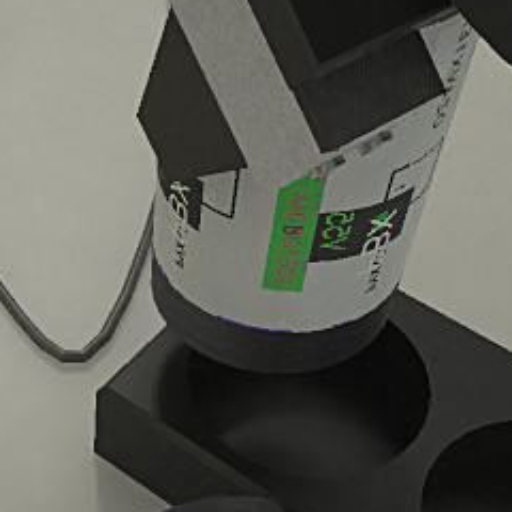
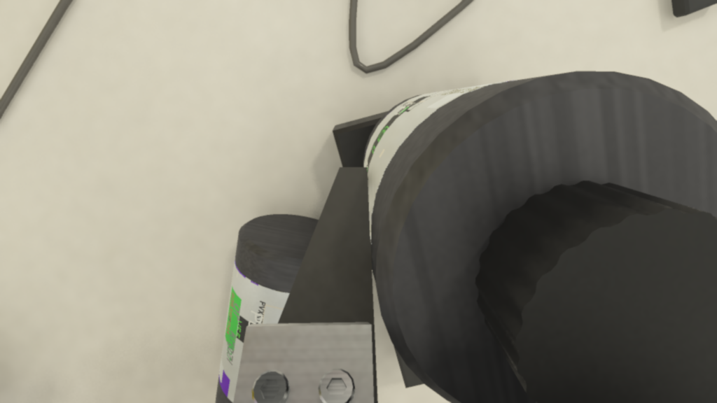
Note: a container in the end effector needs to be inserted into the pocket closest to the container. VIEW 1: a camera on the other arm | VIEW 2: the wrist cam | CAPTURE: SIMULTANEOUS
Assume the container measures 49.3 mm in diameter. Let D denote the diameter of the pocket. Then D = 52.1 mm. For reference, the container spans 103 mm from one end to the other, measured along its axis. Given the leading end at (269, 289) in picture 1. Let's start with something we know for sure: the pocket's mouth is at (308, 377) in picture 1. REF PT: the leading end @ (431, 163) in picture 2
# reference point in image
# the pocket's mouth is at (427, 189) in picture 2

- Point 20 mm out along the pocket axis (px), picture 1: (327, 314)
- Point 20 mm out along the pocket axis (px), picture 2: (437, 204)
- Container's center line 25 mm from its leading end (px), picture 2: (447, 176)
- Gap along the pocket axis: 16.2 mm
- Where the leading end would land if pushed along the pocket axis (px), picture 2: (423, 155)
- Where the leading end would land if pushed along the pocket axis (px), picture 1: (257, 341)
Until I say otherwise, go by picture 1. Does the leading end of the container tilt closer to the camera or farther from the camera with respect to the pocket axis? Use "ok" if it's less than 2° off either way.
ok
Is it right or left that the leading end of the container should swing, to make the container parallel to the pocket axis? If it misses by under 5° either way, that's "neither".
neither
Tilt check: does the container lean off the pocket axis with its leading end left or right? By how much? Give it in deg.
2° right
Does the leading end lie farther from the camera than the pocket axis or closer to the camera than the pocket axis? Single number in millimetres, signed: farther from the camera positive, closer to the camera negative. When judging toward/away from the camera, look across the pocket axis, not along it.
6.8
